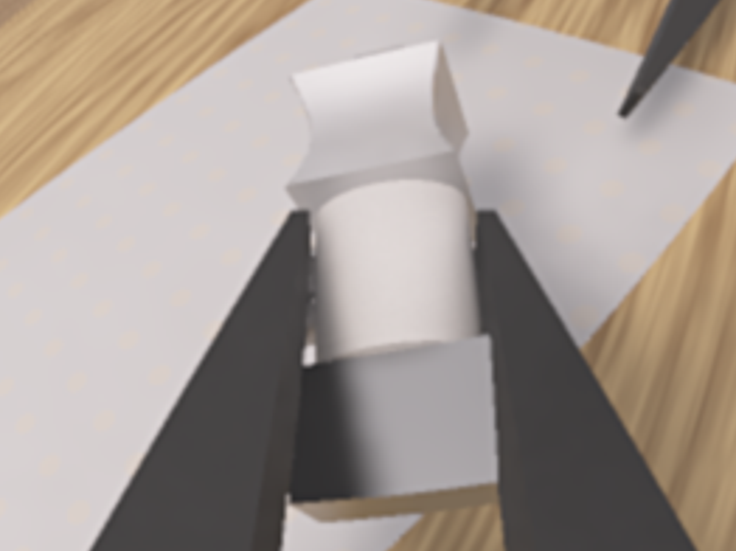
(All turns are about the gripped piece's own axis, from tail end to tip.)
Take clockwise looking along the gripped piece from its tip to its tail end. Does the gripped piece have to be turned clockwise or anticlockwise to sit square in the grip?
Anticlockwise
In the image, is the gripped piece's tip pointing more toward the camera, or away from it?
Away
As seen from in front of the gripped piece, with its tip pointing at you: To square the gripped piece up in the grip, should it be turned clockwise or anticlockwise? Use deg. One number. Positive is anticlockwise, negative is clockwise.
15
